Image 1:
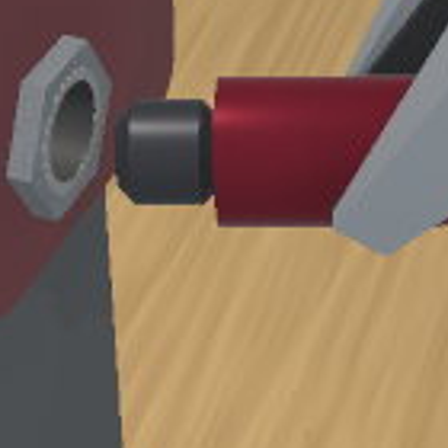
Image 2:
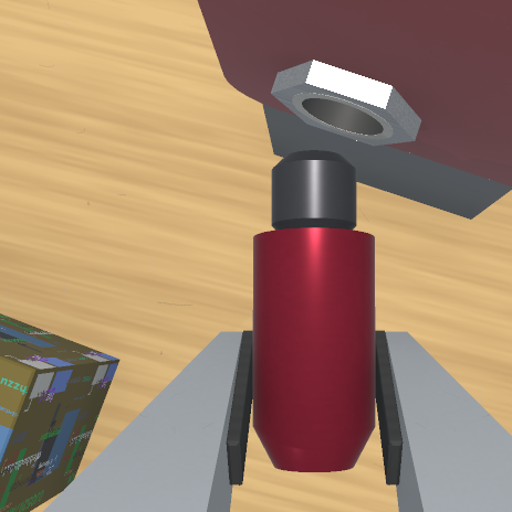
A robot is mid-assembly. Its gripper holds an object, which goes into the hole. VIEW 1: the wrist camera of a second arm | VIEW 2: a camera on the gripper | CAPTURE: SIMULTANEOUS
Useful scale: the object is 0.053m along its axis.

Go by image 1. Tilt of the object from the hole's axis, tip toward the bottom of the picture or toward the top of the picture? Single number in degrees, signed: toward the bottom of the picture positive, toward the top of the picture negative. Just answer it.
+13
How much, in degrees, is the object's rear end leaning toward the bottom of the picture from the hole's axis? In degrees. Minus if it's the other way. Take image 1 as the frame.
-13
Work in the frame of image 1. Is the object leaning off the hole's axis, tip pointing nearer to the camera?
yes
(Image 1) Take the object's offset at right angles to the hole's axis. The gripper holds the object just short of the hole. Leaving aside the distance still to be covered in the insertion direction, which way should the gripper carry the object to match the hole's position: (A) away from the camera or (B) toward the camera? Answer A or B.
A
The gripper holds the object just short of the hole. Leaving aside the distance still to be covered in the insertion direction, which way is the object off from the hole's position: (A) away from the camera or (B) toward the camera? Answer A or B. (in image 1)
B
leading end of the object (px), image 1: (119, 152)
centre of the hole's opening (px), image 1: (72, 131)
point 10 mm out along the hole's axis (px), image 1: (137, 145)
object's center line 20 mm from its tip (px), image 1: (261, 151)
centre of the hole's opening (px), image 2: (342, 117)
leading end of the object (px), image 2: (314, 158)
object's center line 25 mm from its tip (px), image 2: (314, 301)
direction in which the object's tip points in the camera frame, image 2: [0.00, -1.00, 0.03]
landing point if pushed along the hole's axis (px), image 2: (329, 112)
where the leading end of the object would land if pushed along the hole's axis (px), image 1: (65, 140)
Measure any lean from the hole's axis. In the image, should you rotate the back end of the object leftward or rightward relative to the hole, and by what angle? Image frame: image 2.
Leftward, 18°
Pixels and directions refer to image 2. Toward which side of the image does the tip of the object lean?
Left
